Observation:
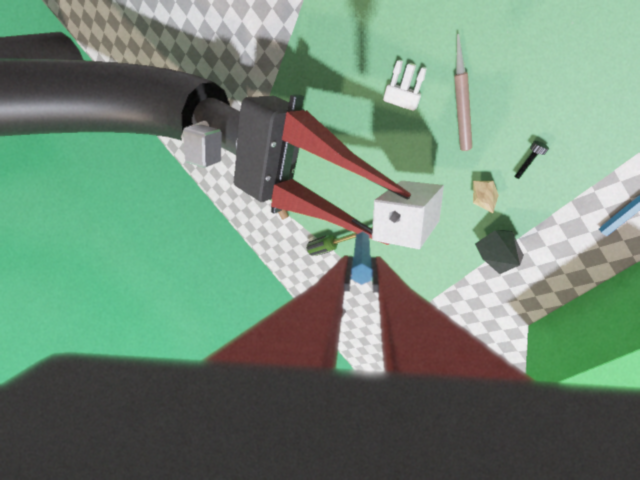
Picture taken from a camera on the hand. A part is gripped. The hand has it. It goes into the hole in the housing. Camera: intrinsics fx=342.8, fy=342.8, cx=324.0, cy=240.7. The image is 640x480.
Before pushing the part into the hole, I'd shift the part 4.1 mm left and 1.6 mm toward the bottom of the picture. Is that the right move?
No. That move goes the wrong way. Tilt the part's rear end 22.2° left and 11.2° toward the bottom of the picture, pivoting on its leading end. Roll it 2.6° clockwise, as seen from its rear end. Move the part 4.1 mm right and 1.6 mm toward the bottom of the picture. Then slide it straight in.
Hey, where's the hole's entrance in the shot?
[394, 216]
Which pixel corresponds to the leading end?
[362, 238]
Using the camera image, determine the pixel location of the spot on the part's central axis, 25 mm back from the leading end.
[362, 248]
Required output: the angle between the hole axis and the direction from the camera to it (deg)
26.0°
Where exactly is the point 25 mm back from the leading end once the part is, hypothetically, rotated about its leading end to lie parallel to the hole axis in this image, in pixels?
[346, 253]
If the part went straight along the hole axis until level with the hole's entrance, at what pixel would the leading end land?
[389, 214]
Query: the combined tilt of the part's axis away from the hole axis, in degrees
25.1°
